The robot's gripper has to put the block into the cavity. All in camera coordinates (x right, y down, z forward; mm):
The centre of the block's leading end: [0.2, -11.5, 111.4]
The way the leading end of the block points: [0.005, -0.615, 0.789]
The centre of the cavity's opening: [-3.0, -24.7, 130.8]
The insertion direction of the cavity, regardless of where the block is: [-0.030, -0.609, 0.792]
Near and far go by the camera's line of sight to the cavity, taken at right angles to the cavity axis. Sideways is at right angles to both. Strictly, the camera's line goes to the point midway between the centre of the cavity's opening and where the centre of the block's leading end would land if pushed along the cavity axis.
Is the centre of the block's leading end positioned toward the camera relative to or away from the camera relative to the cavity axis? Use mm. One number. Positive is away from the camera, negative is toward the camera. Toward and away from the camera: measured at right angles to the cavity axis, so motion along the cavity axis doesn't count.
-1.2
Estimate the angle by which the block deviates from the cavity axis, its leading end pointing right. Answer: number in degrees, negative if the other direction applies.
+2.0
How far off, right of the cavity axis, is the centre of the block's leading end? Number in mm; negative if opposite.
+2.6
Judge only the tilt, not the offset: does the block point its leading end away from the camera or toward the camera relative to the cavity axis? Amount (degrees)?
0.3° toward
